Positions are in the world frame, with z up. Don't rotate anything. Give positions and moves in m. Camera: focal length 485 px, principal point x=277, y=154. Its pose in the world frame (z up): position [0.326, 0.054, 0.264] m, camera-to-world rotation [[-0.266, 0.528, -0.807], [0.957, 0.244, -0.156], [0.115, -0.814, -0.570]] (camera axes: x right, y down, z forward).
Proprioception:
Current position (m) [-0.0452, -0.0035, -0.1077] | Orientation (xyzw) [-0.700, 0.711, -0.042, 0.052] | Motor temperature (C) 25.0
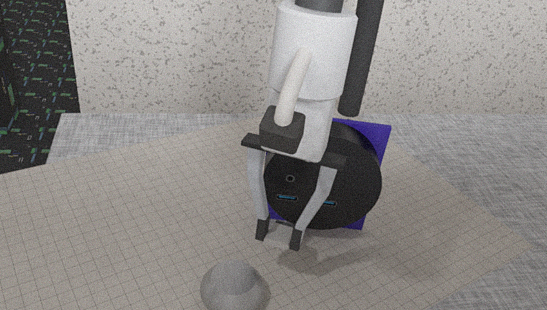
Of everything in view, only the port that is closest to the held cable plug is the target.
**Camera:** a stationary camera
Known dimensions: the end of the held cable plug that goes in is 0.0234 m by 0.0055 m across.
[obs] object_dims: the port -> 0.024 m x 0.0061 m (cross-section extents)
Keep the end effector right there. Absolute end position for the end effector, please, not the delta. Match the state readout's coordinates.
[-0.0452, -0.0035, -0.1077]
